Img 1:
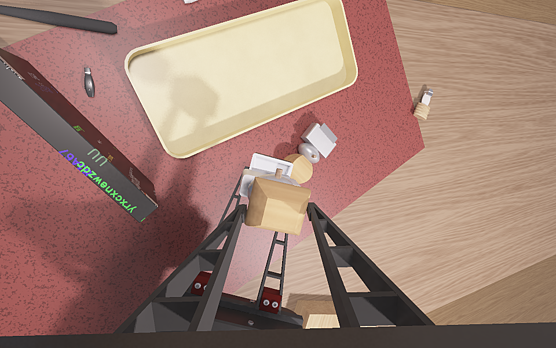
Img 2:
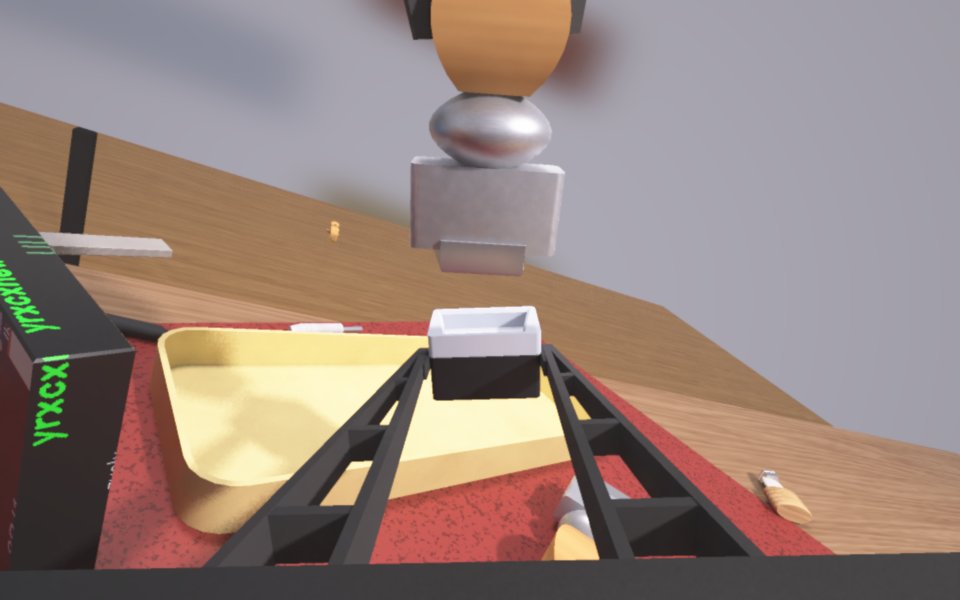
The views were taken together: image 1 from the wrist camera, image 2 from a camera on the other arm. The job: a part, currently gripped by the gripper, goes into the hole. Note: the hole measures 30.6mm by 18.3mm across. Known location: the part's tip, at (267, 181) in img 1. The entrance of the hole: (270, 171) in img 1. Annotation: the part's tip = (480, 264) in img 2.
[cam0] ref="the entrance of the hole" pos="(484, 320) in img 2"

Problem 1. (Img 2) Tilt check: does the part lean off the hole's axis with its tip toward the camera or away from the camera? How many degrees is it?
Away, 3 degrees
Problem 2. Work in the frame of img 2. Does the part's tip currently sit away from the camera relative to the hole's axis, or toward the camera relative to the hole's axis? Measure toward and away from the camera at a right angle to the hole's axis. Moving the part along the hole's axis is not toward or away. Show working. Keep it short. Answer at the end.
Tip at (480, 264), hole at (484, 320)
Gap along the axis ≈ 21.5 mm
Pushed straight in, it lands at (482, 328)
Its miss has a component of 7.8 px toward the camera
Scale that way ≈ 1.18 px/mm
Offset = 7.8 / 1.18 = 6.6 mm
=> Toward
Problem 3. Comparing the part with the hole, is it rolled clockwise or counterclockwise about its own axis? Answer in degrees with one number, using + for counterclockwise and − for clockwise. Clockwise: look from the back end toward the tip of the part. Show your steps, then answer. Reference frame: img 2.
Across its tip, its midline runs from (435, 262) to (525, 267)
Matched to the hole, that would run from (435, 261) to (525, 267)
So it's rolled about 2° counterclockwise
=> 2
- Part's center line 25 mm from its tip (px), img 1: (270, 189)
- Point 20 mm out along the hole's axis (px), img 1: (270, 173)
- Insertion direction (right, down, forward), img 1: [-0.03, -0.11, 0.99]
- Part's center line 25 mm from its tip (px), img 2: (486, 183)
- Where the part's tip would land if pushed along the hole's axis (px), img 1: (267, 178)
